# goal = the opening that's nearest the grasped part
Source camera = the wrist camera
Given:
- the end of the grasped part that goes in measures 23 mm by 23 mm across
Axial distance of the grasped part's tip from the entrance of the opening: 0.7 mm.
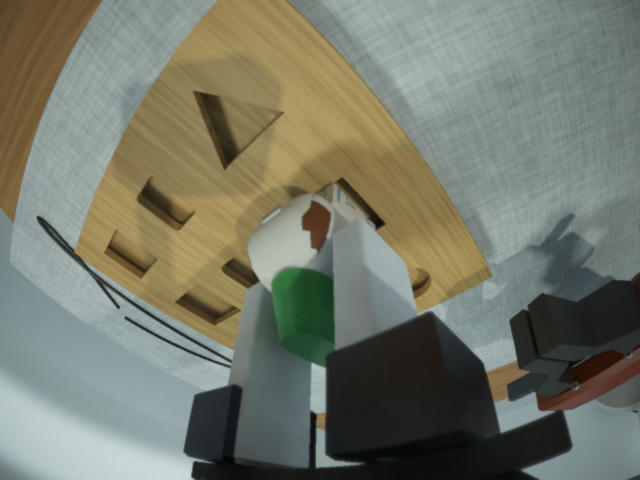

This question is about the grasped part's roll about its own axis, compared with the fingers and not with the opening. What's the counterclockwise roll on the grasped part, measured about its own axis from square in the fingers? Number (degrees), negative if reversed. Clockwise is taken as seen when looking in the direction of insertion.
0
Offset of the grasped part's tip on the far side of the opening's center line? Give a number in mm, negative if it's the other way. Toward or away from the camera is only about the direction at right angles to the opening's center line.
-1.2
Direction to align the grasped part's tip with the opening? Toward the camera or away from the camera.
Away
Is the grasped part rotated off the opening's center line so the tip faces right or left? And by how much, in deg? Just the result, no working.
Right, 2°
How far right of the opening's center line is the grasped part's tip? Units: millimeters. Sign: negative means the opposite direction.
-2.5
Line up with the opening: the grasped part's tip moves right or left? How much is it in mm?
Right, 2.5 mm
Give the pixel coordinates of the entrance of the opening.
[337, 220]
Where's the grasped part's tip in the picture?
[329, 219]
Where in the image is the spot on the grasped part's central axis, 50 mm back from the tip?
[320, 350]
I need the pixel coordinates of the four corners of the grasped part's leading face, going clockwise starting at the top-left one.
[287, 215], [333, 182], [372, 223], [326, 249]
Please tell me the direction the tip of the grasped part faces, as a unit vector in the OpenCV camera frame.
[0.07, -0.69, 0.72]
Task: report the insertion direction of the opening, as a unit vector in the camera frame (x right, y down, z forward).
[0.03, -0.67, 0.74]
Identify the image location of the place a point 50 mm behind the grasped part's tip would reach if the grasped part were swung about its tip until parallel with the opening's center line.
[328, 348]
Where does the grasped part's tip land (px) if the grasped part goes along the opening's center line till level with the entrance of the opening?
[330, 218]
